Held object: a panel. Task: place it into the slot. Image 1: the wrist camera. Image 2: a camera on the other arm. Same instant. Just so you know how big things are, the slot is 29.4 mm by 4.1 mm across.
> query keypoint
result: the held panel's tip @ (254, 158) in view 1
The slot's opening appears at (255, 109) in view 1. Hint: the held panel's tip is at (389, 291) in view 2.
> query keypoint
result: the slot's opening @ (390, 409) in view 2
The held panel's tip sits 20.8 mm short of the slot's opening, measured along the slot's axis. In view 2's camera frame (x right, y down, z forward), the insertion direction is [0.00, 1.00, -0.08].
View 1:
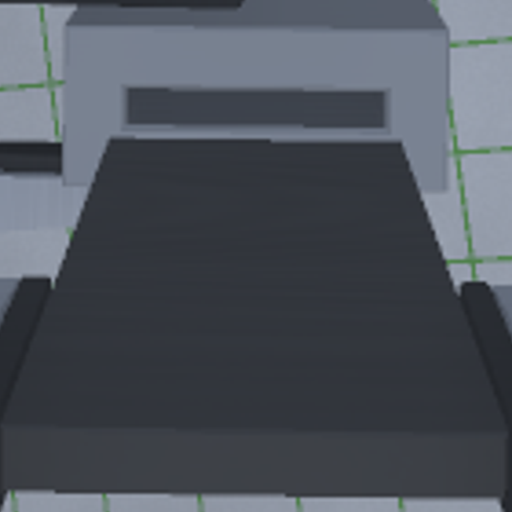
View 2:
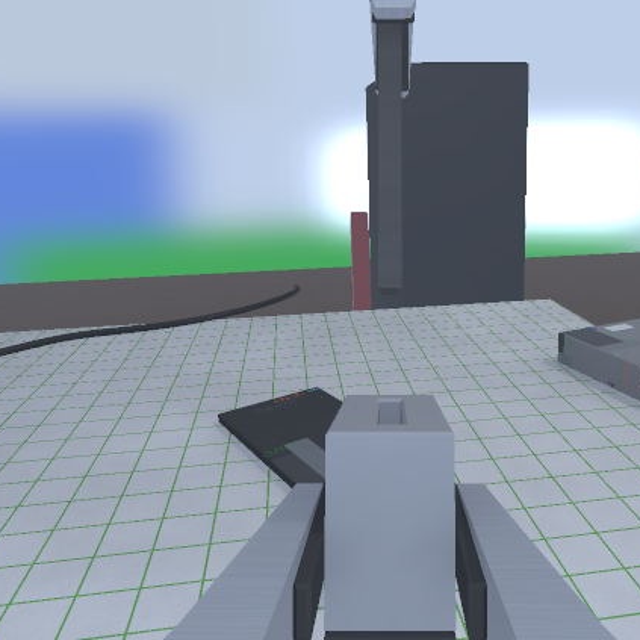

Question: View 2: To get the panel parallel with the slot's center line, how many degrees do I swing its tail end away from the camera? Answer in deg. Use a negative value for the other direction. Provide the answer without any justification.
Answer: -0.2
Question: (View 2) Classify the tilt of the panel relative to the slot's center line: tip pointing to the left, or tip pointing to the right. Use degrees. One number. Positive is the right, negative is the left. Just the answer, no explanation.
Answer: 0.0
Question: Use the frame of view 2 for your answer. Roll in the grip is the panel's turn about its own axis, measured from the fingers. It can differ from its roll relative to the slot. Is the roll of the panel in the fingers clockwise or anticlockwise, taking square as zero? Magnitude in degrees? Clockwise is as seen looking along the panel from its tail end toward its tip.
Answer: 0.0 degrees
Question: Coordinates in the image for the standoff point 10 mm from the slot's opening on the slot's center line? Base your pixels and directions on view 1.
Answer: (255, 131)
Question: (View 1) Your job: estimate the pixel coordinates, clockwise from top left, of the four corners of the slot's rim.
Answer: (125, 89), (386, 92), (385, 129), (125, 125)
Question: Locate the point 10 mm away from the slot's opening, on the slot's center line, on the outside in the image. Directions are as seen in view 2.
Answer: (390, 352)
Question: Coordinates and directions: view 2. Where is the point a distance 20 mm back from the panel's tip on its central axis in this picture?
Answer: (390, 182)
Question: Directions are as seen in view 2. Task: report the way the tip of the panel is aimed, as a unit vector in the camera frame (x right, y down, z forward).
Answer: [0.00, 1.00, -0.08]
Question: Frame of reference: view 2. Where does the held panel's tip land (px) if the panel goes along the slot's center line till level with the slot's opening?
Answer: (389, 409)
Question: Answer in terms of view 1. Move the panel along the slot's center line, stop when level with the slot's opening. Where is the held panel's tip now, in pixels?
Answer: (255, 109)
